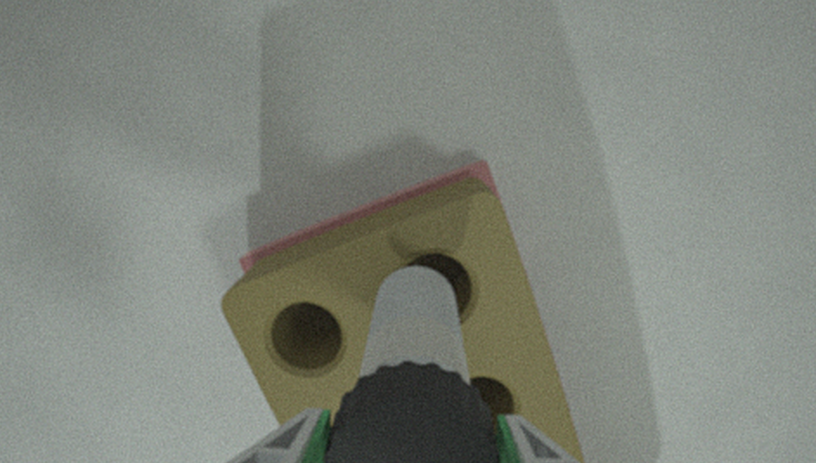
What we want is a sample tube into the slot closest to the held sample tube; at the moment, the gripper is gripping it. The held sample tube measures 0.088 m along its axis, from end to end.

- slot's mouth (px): (434, 291)
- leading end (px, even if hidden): (415, 303)
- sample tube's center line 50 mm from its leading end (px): (414, 376)
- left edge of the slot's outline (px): (396, 292)
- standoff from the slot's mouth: 11.5 mm
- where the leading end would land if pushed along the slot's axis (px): (416, 292)
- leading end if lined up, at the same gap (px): (435, 303)

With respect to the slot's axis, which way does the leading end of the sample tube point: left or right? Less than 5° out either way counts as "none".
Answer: none

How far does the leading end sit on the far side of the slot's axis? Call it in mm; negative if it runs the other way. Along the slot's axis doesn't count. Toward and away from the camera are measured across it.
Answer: 0.2

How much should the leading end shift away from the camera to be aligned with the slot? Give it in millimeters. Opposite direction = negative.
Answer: -0.2
